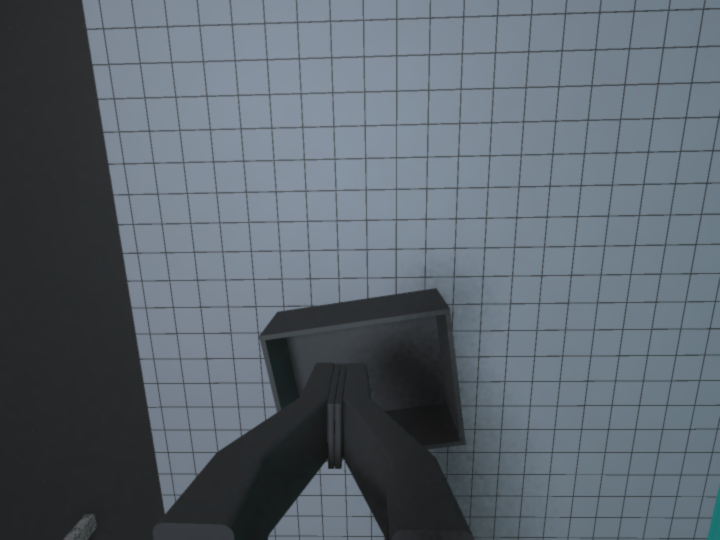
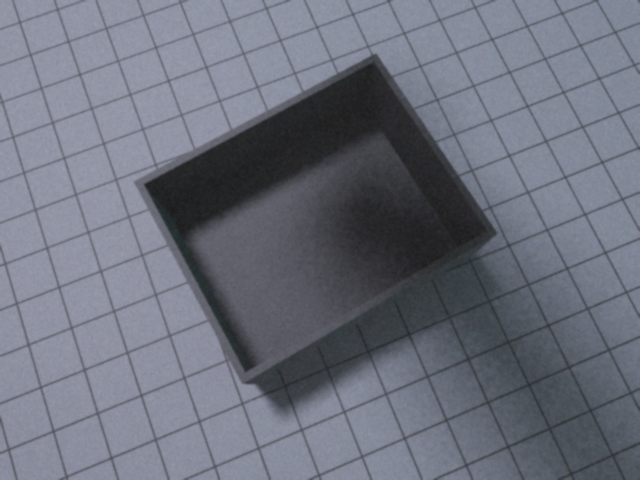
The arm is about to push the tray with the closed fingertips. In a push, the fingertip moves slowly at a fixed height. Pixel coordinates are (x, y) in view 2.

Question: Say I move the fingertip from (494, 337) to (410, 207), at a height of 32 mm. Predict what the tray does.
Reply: It slides, and turns counterclockwise by about 20° (seen from above).
